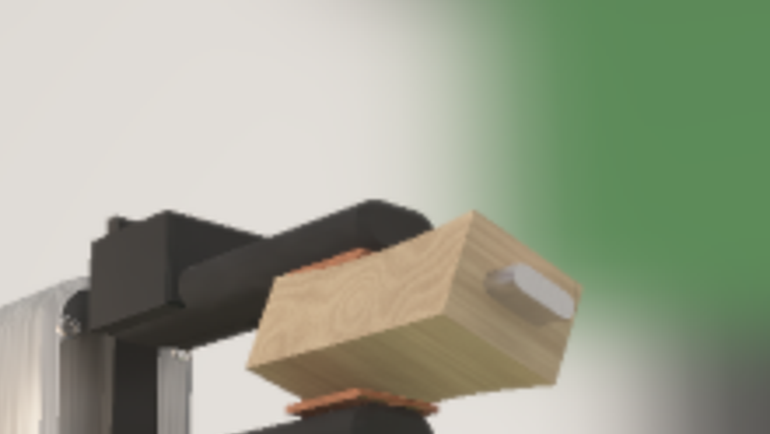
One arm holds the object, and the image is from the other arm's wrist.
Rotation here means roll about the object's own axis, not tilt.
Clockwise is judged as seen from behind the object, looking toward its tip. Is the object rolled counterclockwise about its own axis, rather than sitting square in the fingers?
Yes
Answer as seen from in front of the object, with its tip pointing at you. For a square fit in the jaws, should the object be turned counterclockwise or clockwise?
Counterclockwise
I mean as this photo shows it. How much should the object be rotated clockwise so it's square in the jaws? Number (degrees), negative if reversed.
-18
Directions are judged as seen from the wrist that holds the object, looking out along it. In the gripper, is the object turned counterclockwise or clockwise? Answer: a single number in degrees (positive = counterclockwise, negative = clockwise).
18
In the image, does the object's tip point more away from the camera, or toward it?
Toward
